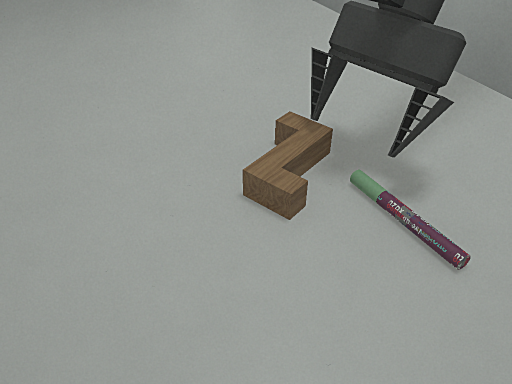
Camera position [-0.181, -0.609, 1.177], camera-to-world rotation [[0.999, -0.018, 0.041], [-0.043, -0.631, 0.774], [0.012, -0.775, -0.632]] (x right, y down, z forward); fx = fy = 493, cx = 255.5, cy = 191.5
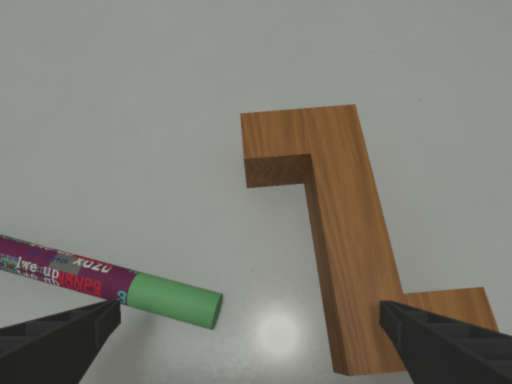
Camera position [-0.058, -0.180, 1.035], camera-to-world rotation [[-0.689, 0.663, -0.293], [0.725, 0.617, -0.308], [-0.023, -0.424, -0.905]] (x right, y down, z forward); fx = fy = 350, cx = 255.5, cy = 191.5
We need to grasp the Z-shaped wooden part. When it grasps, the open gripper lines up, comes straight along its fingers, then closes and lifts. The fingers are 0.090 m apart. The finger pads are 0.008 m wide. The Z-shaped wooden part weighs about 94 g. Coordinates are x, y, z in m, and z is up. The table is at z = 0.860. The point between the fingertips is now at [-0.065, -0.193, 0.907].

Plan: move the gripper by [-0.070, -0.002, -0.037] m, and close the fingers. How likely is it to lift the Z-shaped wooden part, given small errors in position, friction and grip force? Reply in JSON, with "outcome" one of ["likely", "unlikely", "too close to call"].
{"outcome": "likely"}

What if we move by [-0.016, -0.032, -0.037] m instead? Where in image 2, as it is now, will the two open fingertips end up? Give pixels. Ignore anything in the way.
[135, 248] and [320, 248]

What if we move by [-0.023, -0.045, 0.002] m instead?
[96, 187] and [319, 186]

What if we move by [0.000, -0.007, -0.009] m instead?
[118, 300] and [356, 301]
